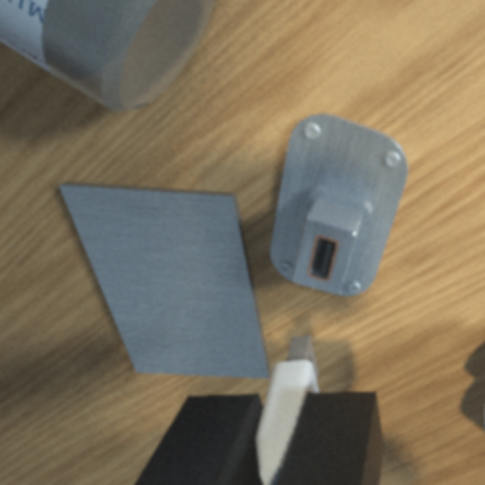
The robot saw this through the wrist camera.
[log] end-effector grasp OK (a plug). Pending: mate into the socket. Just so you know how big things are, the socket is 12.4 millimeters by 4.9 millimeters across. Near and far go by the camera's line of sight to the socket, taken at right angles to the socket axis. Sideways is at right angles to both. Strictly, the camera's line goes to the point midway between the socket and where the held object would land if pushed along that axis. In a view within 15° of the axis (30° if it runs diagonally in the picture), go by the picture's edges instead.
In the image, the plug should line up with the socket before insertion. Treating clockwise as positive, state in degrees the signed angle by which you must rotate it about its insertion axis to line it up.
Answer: +21°
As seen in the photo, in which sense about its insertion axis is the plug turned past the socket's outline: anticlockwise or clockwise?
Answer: anticlockwise
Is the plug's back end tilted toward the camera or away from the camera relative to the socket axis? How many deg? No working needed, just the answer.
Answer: 4° toward
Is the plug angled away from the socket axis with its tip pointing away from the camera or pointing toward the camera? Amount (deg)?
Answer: 4° away
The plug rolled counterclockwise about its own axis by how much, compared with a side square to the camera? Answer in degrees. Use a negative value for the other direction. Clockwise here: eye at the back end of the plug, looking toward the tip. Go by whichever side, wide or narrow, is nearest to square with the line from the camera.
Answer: 18
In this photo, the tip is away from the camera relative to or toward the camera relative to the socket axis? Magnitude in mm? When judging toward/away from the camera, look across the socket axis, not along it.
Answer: 14.7 mm away
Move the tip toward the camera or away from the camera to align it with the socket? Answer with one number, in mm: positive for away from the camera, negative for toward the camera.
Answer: -14.7
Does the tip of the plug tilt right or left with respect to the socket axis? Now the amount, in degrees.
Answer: 6° left
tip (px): (305, 354)
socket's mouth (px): (322, 259)
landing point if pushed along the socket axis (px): (323, 304)
